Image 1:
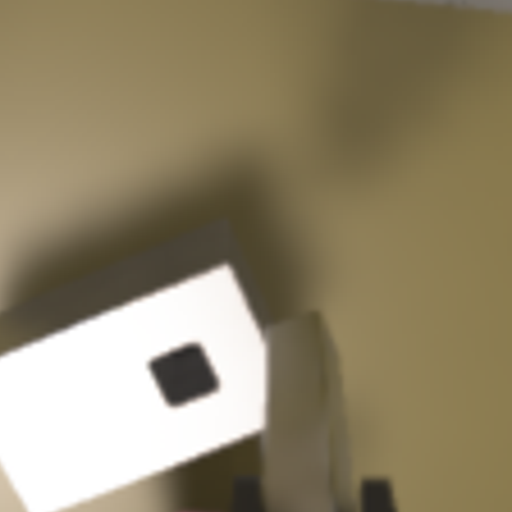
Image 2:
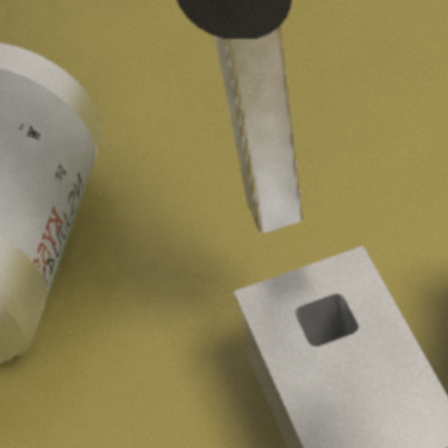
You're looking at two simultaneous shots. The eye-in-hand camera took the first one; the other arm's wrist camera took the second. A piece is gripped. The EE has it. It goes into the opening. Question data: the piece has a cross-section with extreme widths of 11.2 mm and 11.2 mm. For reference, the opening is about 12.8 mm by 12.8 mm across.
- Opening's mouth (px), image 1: (183, 375)
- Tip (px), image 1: (302, 344)
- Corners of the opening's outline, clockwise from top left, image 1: (140, 360), (199, 336), (225, 390), (167, 413)
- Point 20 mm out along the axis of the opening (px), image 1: (181, 418)
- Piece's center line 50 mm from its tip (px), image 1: (308, 475)
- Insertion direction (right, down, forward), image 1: [-0.08, -0.27, 0.96]
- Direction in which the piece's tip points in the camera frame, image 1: [-0.03, -0.28, 0.96]
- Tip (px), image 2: (274, 210)
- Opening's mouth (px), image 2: (326, 319)
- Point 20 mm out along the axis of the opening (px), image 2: (321, 267)
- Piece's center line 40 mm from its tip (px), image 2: (255, 85)
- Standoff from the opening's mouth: 13.9 mm
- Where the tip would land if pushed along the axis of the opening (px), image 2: (280, 247)
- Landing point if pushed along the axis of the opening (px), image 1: (298, 317)
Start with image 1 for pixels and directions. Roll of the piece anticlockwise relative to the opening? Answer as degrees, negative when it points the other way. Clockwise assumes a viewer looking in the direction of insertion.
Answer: -1.6
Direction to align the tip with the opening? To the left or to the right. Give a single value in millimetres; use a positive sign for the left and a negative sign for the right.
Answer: 23.3
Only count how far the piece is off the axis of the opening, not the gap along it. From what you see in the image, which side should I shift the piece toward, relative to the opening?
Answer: The left
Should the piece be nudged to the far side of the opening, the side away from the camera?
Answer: Yes
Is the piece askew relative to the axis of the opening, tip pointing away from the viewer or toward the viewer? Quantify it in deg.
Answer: Toward, 0.7°
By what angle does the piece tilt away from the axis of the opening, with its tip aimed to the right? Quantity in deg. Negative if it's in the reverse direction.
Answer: 3.1
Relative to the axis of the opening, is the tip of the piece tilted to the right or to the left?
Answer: Right
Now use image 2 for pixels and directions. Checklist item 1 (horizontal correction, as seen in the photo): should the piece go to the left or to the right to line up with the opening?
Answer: Right
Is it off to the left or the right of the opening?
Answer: left
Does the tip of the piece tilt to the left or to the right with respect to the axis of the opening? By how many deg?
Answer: Left, 0.4°
